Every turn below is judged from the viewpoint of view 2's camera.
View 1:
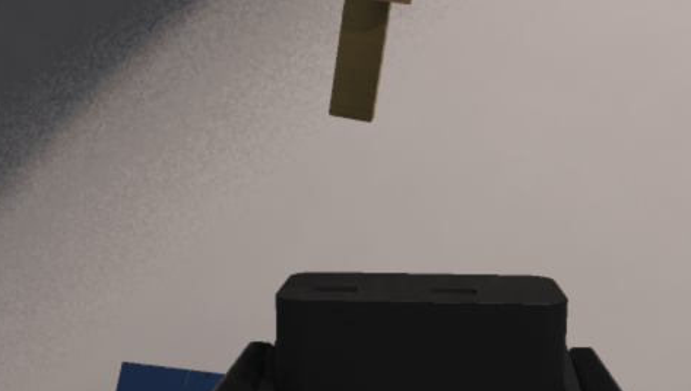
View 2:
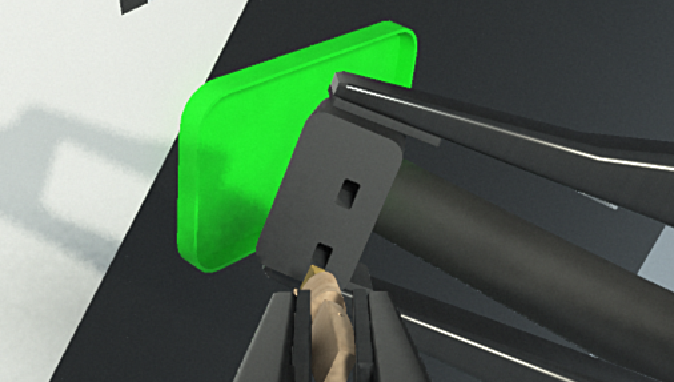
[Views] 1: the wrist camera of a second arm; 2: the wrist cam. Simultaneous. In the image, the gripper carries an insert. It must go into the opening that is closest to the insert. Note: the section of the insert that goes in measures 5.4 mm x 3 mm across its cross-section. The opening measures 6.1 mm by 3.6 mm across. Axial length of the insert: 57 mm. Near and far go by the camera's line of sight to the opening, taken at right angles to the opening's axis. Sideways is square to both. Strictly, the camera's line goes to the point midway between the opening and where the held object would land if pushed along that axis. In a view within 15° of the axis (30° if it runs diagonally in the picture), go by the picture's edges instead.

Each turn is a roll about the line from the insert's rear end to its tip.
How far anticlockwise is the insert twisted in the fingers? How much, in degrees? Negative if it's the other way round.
-25.5
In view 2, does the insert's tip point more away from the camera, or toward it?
Away
